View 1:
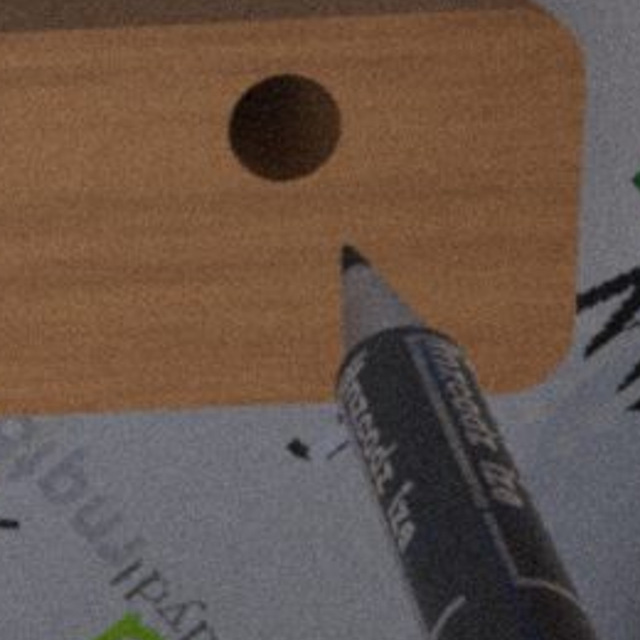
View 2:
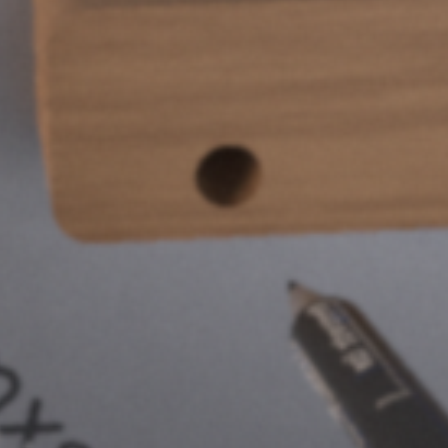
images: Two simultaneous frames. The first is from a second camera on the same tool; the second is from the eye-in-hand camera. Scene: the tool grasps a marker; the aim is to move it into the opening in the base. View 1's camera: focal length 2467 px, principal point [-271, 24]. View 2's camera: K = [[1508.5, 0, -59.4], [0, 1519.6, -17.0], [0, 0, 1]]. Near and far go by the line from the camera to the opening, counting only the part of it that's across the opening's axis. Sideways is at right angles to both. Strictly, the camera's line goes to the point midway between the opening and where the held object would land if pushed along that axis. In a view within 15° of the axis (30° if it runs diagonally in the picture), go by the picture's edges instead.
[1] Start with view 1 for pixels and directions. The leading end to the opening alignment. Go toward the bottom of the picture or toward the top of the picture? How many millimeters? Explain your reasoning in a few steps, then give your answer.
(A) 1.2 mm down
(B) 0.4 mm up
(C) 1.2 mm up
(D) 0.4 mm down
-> Leading end at [347, 249], opening at [284, 128]
Gap along the axis ≈ 38.3 mm
Pushed straight in, it lands at [260, 117]
Its miss has a component of 10.8 px toward the top of the picture
Scale that way ≈ 9.14 px/mm
Offset = 10.8 / 9.14 = 1.2 mm
So: A

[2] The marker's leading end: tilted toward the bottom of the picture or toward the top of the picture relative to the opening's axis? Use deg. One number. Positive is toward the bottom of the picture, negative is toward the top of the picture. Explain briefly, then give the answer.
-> Leading end at [347, 249]
50 mm back along its center line: [492, 599]
If it were straight, that would be at [516, 507]
The difference has a component of 96.4 px toward the bottom of the picture
At about 12.92 px/mm, that's 96.4 / 12.92 = 7.5 mm
Its back end leans asin(7.5 / 50) = 9° that way, so its leading end points toward the top of the picture
So: -9

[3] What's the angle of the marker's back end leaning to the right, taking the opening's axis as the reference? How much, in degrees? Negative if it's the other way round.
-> -1

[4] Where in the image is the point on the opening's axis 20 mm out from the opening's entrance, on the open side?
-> [328, 193]

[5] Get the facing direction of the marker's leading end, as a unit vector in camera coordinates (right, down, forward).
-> [0.02, -0.41, 0.91]

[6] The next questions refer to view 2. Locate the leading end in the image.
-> [291, 284]

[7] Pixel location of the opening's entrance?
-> [228, 176]

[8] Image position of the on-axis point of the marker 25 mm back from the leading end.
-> [336, 344]

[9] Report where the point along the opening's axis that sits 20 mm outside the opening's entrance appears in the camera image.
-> [250, 224]

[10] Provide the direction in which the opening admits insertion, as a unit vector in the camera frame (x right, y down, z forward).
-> [0.00, -0.27, 0.96]

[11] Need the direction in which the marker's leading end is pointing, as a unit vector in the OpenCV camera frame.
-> [-0.01, -0.12, 0.99]

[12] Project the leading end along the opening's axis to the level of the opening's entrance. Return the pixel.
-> [243, 182]

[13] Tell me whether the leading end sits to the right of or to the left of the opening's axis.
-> right

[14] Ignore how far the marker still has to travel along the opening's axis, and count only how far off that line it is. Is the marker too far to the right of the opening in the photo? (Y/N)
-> Y
